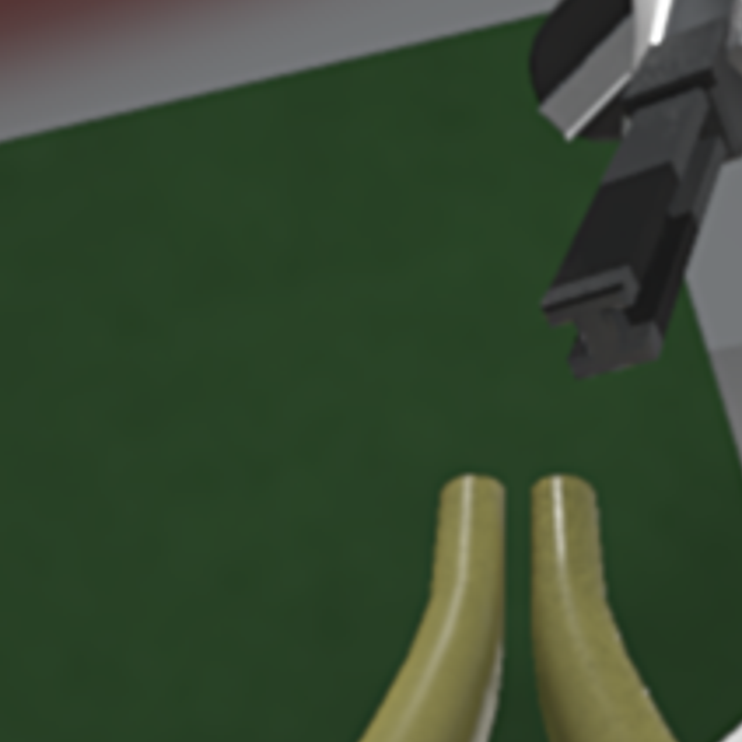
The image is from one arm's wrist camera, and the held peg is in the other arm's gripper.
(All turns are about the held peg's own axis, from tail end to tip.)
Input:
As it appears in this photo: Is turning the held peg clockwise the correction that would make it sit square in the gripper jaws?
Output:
No
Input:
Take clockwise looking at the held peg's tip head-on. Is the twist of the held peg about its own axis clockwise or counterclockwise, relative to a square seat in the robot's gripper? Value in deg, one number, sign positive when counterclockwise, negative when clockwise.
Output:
-22.9
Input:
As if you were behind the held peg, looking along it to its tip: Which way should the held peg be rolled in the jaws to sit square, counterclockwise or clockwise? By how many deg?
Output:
Clockwise, 22.9 degrees
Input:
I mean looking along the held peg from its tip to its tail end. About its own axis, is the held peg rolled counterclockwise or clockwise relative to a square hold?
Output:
Clockwise
